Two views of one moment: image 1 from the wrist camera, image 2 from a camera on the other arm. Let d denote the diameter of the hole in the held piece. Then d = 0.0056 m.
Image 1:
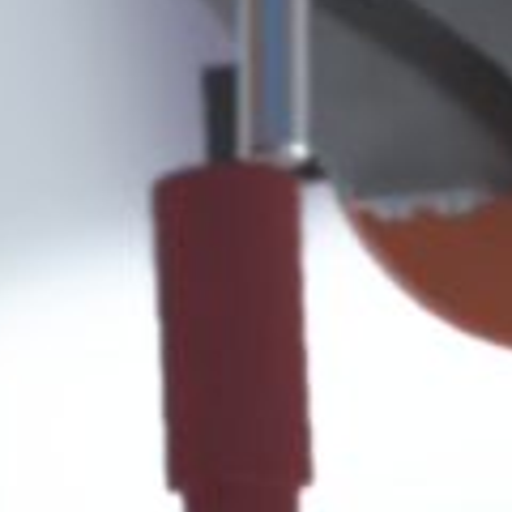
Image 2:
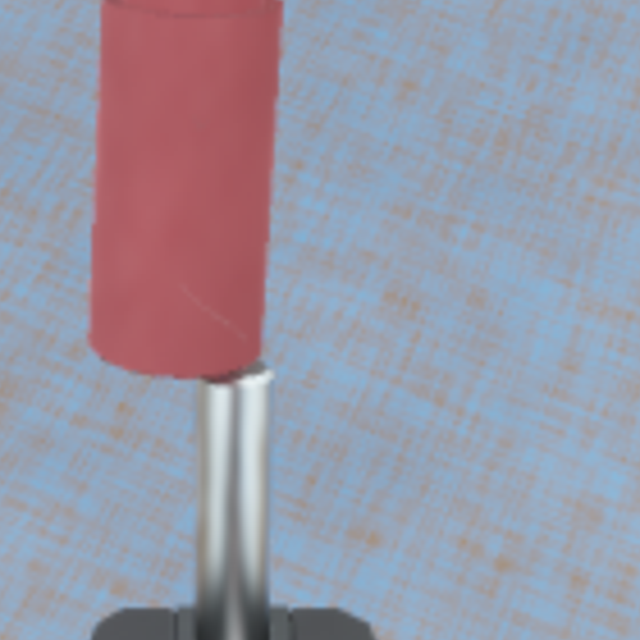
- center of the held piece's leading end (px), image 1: (224, 181)
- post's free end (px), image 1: (275, 159)
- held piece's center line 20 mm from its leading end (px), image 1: (237, 442)
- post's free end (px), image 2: (234, 366)
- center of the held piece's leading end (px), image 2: (174, 346)
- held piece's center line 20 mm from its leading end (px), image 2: (190, 52)
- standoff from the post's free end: 1.3 mm
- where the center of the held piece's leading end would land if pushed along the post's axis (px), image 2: (174, 366)
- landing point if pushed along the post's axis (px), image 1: (224, 164)
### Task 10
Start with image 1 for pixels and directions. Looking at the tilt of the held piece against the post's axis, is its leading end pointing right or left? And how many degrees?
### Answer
left, 3°
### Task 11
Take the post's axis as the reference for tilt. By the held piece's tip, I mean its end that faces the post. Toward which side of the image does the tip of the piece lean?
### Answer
Left
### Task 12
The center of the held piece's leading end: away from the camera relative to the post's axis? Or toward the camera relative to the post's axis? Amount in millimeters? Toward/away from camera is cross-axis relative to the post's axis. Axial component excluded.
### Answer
away, 1.2 mm
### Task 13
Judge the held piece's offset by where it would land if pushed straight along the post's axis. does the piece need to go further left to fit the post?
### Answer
no
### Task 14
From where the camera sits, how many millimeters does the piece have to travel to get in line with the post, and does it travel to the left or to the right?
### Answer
3.8 mm, to the right
